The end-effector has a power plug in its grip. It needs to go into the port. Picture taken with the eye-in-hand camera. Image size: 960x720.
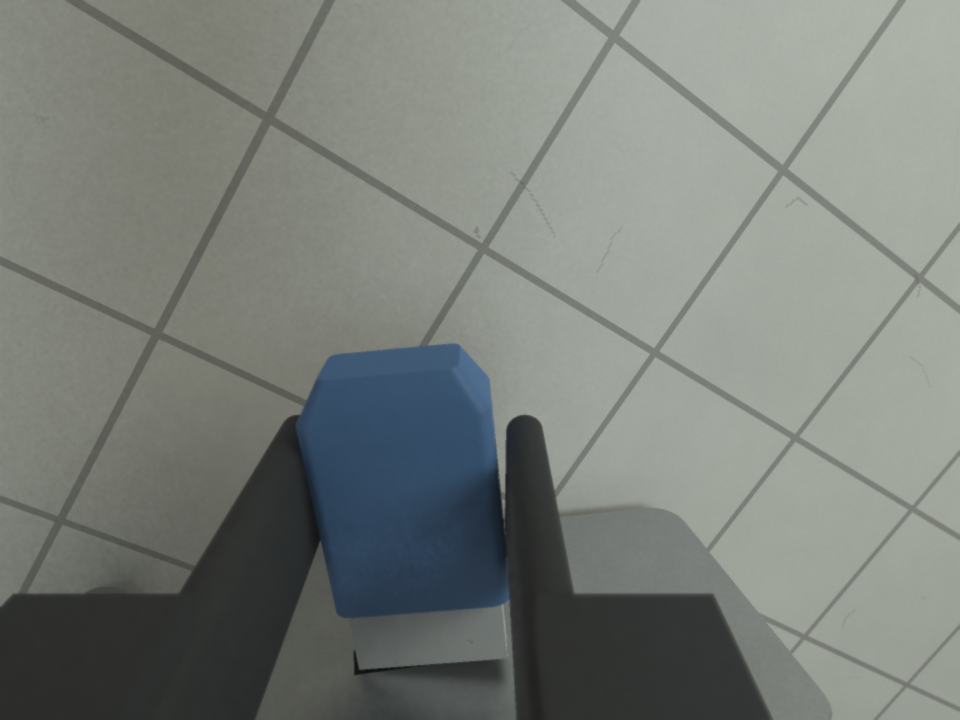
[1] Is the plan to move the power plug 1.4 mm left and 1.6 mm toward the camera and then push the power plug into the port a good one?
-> Not yet. That move goes the wrong way. Swing the power plug's rear end 6° right, pivoting on its tip. Roll it 10° counterclockwise, as seen from its rear end. Move the power plug 1.4 mm left and 1.6 mm away from the camera. Then guide it straight in.
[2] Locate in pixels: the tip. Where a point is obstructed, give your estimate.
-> [434, 645]
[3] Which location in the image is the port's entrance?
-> [426, 645]
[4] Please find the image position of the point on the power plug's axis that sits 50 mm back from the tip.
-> [391, 364]
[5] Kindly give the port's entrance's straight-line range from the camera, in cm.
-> 12.5 cm
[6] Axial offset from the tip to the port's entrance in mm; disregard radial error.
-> 1.3 mm
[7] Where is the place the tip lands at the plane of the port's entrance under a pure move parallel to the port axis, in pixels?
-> [435, 651]
